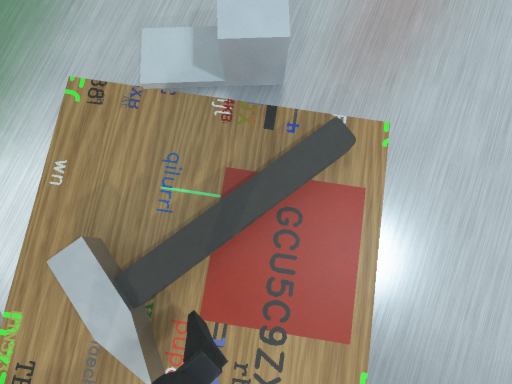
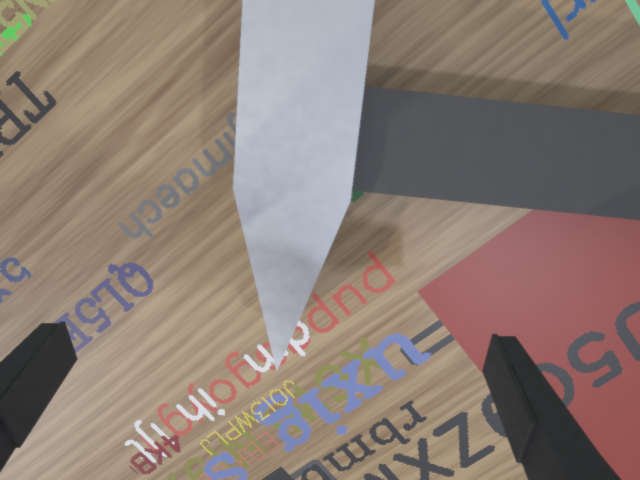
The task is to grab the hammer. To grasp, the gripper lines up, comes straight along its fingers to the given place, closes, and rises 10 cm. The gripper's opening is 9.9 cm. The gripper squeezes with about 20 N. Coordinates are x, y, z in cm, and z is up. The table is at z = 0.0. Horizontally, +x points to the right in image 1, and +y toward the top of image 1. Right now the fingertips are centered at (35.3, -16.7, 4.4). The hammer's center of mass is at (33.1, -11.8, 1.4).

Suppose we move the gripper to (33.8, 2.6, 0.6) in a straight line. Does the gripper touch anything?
Yes
